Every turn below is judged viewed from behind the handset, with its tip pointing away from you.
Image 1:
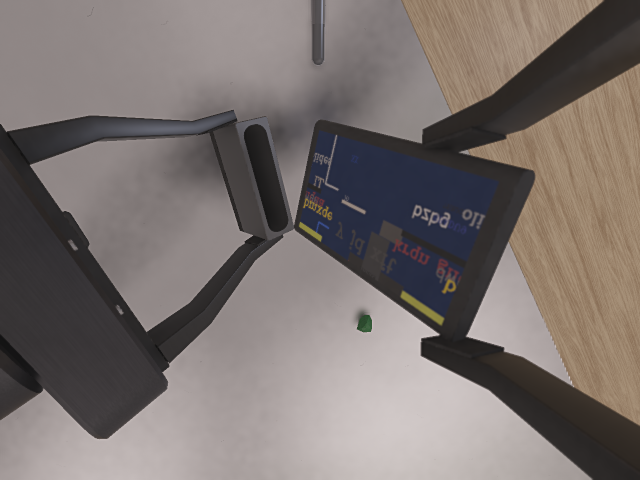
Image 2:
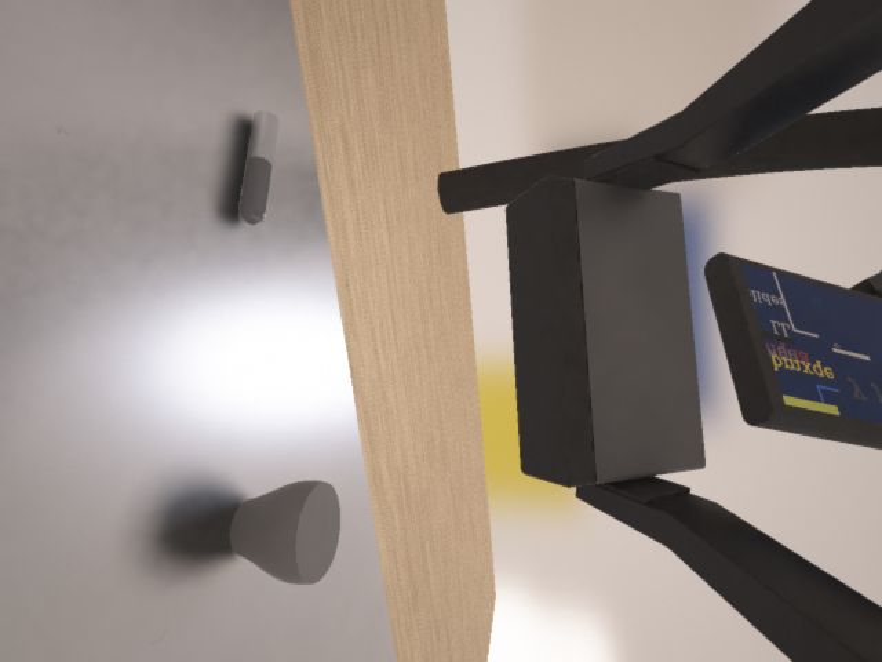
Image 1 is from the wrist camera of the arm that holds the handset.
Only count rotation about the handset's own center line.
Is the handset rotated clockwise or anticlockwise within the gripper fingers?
Anticlockwise
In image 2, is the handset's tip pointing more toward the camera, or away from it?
Toward
